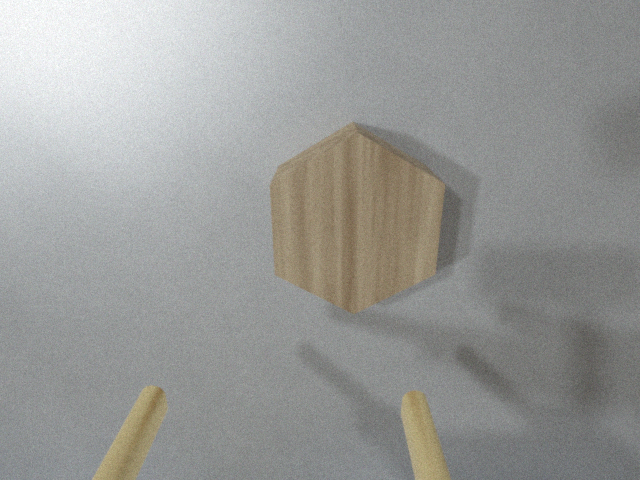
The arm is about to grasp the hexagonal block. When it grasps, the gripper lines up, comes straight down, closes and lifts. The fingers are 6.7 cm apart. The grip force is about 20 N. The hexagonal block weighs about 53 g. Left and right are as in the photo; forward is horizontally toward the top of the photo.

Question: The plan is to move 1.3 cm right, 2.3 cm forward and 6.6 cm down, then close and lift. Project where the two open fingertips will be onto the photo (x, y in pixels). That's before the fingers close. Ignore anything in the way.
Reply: (247, 238) and (410, 241)

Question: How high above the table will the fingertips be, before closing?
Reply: 0.7 cm

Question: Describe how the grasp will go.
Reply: A finger hits the hexagonal block on the way in.

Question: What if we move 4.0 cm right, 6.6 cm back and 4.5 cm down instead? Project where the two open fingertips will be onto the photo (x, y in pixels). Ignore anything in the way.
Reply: (312, 439) and (462, 442)
